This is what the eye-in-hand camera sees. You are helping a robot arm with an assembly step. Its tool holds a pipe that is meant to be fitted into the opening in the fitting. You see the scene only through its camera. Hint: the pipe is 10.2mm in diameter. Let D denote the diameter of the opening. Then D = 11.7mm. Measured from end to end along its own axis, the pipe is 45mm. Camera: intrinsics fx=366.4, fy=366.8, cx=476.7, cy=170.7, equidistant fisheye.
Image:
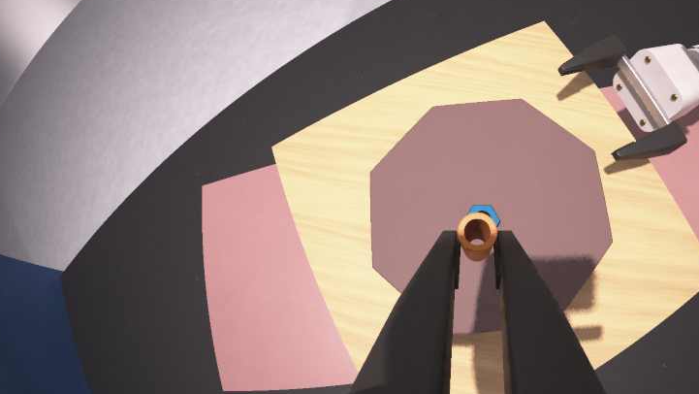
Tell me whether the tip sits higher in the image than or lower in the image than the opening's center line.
lower
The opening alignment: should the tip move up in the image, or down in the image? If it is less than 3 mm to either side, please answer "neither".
up
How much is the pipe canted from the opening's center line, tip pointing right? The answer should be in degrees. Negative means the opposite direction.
0
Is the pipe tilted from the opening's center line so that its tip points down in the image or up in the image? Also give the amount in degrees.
3° up
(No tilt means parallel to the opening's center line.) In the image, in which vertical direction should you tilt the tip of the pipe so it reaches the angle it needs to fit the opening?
Down
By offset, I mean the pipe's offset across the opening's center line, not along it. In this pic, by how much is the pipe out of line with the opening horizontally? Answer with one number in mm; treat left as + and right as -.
+3 mm
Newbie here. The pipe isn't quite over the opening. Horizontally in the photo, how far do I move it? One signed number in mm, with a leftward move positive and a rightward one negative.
-3 mm
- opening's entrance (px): (481, 220)
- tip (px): (477, 248)
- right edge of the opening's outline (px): (491, 220)
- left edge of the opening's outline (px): (471, 220)
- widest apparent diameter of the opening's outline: 20 px
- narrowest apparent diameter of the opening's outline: 19 px
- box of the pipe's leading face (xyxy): [463, 234, 490, 261]
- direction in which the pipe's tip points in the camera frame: [0.00, 0.30, 0.95]
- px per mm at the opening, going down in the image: 1.7
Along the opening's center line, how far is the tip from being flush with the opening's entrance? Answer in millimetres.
Can't tell exactly from nearly end-on: roughly 55 to 77 mm. A side view would settle it.
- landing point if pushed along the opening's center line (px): (477, 265)
